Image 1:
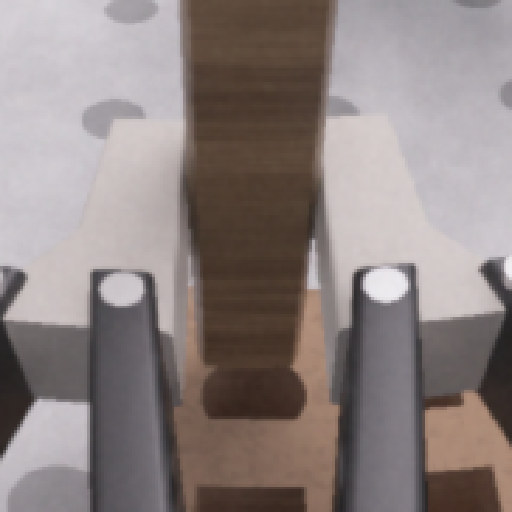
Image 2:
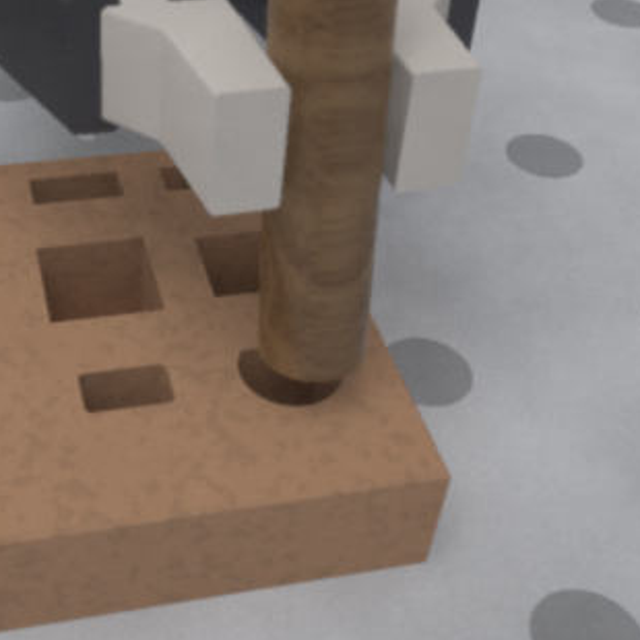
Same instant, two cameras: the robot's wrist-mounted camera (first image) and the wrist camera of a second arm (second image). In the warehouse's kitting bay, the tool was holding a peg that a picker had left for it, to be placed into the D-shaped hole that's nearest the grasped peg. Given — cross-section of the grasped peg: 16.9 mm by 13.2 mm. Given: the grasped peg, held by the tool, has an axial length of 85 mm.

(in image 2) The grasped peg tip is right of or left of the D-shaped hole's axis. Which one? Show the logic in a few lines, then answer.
Tip at (311, 351), D-shaped hole at (290, 366)
Gap along the axis ≈ 8.4 mm
Pushed straight in, it lands at (305, 388)
Its miss has a component of 18.2 px right
Scale that way ≈ 6.18 px/mm
Offset = 18.2 / 6.18 = 2.9 mm
Answer: right
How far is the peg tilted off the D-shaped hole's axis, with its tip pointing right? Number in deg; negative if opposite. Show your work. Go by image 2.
Tip at (311, 351)
50 mm back along its center line: (329, 56)
If it were straight, that would be at (355, 78)
The difference has a component of 29.8 px left
At about 7.63 px/mm, that's 29.8 / 7.63 = 3.9 mm
Its upper end leans asin(3.9 / 50) = 4° that way, so its tip points right
Answer: 4
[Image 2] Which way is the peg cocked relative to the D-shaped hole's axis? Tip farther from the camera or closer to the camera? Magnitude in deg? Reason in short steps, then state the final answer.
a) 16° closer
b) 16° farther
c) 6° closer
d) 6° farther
If it were straight, the peg would be seen about 46° from end-on
It's seen about 52° from end-on
Its upper end leans 52 - 46 = 6° farther from the camera, so its tip points closer to the camera
Answer: c
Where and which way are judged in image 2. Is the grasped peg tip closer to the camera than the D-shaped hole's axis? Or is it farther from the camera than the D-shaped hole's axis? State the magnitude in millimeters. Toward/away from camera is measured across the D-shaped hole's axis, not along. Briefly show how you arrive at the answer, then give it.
Image 2: tip at (311, 351), D-shaped hole at (290, 366)
Image 1: tip at (247, 345), D-shaped hole at (253, 395)
Let g be the gap along the axis, d the offset away from image 2's camera, and s the offset to the right in image 2
s ≈ 3.0 mm
In image 2 it looks 2.8 mm out along the axis: 0.71 g + 0.71 d - 0.01 s = 2.8
In image 1 it looks 8.9 mm out along the axis: 0.53 g - 0.77 d + 0.36 s = 8.9
Solving: g = 8.4 mm, d = -4.4 mm
Answer: 4.4 mm closer
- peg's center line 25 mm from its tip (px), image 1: (250, 269)
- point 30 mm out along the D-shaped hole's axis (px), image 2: (311, 224)
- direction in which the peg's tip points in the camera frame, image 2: [0.02, 0.84, 0.54]
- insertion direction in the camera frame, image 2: [-0.04, 0.77, 0.64]
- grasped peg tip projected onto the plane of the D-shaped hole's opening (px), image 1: (248, 371)
